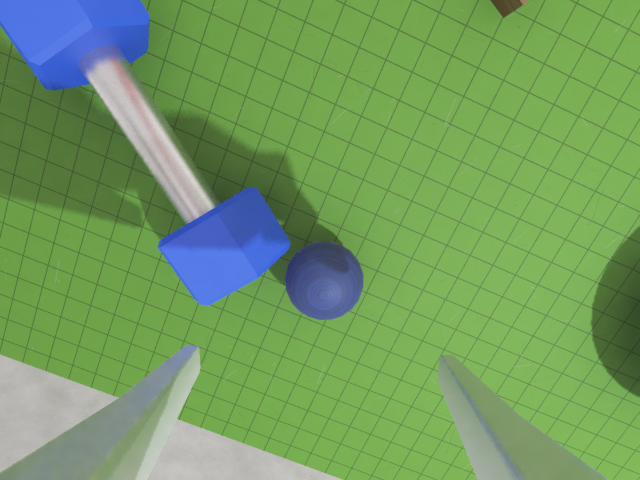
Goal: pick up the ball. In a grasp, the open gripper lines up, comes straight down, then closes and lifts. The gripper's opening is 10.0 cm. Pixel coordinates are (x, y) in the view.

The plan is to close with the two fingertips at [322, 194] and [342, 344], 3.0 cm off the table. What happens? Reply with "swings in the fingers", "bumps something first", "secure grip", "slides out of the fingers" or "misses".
secure grip
